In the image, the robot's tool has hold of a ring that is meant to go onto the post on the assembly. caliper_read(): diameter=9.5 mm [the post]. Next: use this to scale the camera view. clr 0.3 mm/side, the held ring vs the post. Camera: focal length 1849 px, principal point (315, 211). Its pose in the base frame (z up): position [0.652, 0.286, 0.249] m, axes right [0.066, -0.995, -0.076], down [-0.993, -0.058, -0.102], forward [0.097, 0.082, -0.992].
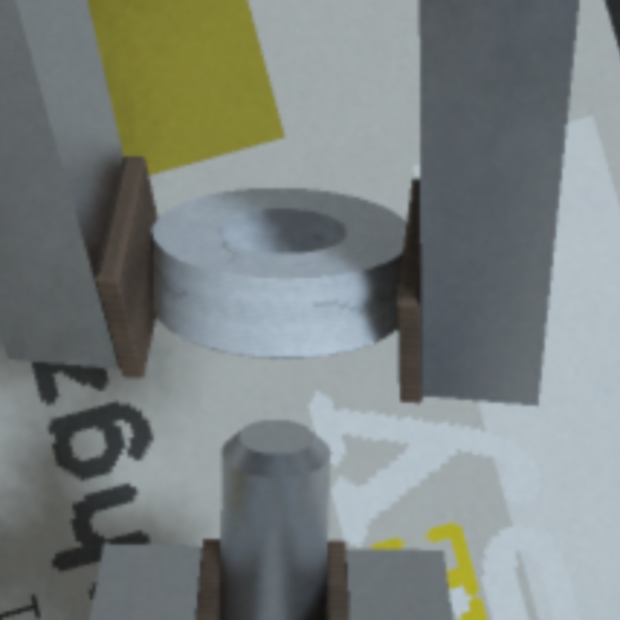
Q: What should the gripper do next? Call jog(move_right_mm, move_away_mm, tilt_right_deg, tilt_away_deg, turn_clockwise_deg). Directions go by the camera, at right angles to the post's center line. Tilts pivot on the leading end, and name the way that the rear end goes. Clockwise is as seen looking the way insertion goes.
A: jog(-0.1, 9.9, 0, 0, 0)
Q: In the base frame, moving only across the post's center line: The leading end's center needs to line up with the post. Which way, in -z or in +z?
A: -z
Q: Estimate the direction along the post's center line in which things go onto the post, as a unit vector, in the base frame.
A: [-0.90, 0.00, -0.43]
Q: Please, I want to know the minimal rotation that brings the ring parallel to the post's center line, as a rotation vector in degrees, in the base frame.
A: [0, 0, 0]
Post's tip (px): (276, 436)
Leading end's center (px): (281, 307)
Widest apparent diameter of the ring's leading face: 255 px
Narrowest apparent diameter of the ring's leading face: 99 px
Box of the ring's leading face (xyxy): [153, 261, 408, 360]
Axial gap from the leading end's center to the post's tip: 16.3 mm
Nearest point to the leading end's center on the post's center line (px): (280, 261)
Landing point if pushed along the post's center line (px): (277, 491)
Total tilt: 0°
